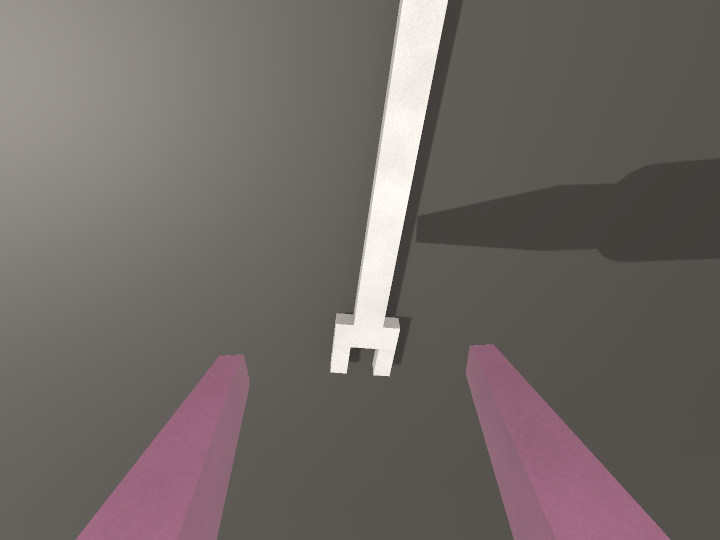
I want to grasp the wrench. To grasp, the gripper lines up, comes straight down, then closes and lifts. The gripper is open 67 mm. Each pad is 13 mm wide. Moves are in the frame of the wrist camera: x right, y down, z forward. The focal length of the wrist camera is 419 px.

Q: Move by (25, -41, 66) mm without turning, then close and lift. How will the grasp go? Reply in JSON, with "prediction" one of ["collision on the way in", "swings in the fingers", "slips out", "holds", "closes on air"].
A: {"prediction": "holds"}

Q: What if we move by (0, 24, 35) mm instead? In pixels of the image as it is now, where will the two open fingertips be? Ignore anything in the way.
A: (271, 407) and (444, 399)

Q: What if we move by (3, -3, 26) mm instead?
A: (274, 342) and (458, 335)
